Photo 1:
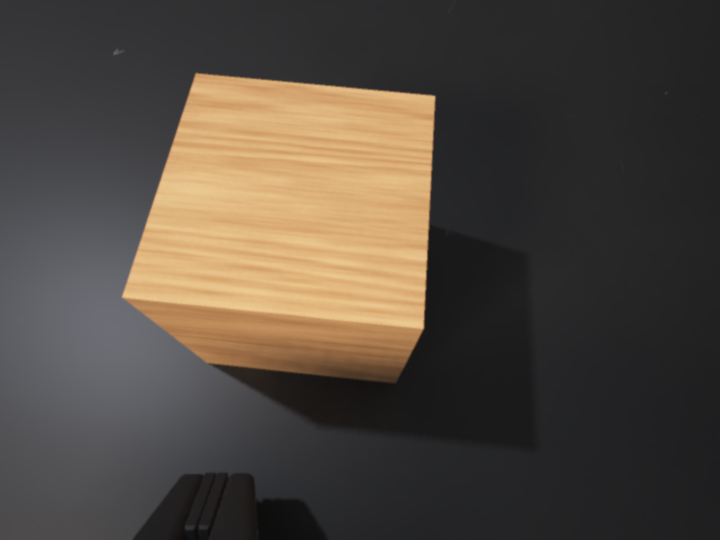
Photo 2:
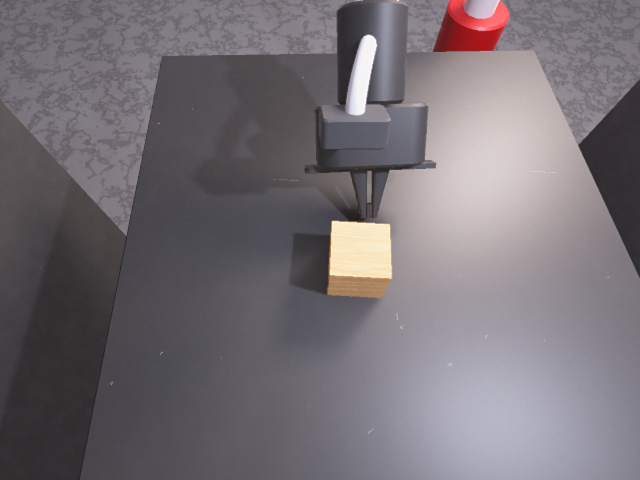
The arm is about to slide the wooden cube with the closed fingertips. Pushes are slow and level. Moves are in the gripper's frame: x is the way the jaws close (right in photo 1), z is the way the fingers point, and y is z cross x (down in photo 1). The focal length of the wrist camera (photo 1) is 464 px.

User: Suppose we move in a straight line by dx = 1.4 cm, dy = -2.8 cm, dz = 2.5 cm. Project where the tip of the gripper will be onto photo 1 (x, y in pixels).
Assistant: (287, 322)

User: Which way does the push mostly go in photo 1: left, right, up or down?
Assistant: up

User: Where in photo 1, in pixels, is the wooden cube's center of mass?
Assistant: (307, 245)

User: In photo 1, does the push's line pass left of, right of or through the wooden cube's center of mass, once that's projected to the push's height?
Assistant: Through it

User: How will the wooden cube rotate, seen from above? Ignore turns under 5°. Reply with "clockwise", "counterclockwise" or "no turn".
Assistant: no turn
